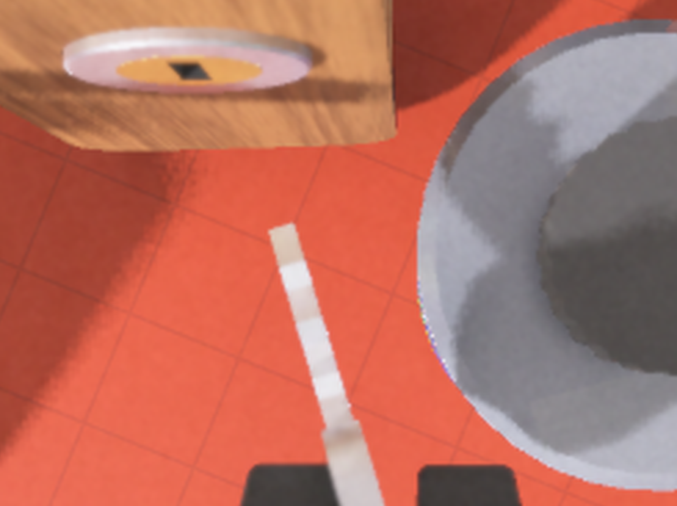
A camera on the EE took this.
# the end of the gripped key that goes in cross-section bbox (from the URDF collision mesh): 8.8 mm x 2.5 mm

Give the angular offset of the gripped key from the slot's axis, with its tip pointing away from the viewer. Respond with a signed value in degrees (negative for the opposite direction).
+17
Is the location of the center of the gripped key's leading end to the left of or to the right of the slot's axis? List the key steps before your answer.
Tip at (282, 230), slot at (190, 71)
Gap along the axis ≈ 16.9 mm
Pushed straight in, it lands at (277, 61)
Its miss has a component of 87.8 px to the right
Scale that way ≈ 10.04 px/mm
Offset = 87.8 / 10.04 = 8.7 mm
=> right
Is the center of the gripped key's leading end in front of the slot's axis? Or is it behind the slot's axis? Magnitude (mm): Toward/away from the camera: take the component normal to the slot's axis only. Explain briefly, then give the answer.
Tip at (282, 230), slot at (190, 71)
Gap along the axis ≈ 16.9 mm
Pushed straight in, it lands at (277, 61)
Its miss has a component of 9.8 px toward the viewer
Scale that way ≈ 2.04 px/mm
Offset = 9.8 / 2.04 = 4.8 mm
=> in front, 4.8 mm
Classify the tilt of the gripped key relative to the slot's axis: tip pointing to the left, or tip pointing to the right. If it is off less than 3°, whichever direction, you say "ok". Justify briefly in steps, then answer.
Tip at (282, 230)
20 mm back along its center line: (339, 420)
If it were straight, that would be at (288, 433)
The difference has a component of 48.1 px to the right
At about 10.34 px/mm, that's 48.1 / 10.34 = 4.7 mm
Its tail end leans asin(4.7 / 20) = 14° that way, so its tip points to the left
=> left
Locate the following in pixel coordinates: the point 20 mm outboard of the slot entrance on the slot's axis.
(195, 266)
